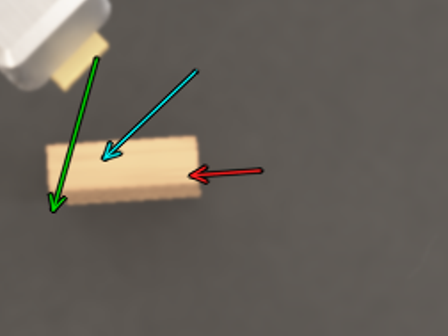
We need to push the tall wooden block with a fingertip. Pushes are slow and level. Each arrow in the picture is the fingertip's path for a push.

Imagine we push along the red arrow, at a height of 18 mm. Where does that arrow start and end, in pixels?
From (260, 170) to (191, 175)

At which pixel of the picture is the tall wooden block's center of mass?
(128, 172)

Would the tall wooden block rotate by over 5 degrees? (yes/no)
no
